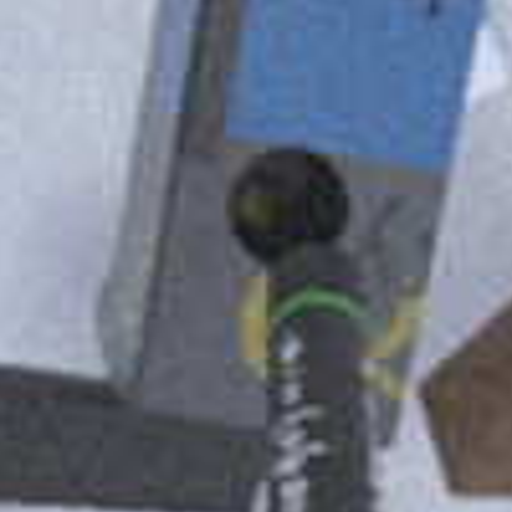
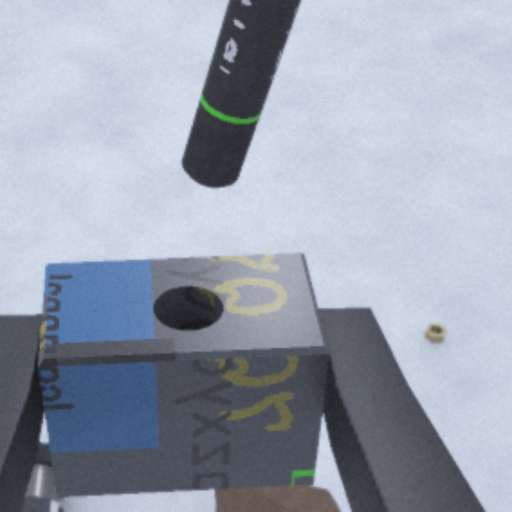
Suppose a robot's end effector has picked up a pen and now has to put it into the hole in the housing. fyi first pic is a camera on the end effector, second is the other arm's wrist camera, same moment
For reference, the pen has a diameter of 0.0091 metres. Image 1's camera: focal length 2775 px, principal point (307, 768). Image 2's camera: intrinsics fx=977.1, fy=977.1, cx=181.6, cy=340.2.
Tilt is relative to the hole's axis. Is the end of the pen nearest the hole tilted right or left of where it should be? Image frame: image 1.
right

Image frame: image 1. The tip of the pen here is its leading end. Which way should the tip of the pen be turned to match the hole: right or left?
Left

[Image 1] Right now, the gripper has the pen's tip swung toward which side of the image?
Right

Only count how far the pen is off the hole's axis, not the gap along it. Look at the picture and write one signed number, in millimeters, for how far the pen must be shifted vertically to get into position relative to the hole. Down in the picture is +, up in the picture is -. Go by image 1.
-2.9 mm

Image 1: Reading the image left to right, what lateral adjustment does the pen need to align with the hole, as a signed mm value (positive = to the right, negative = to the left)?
+1.8 mm

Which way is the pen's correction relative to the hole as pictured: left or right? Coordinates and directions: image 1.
Right

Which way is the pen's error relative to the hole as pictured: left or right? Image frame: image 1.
Left

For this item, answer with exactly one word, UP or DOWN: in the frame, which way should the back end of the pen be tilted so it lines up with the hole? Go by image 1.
UP

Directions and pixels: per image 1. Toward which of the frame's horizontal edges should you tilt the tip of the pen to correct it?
Toward the bottom edge

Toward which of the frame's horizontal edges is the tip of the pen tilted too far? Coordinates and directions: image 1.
Toward the top edge
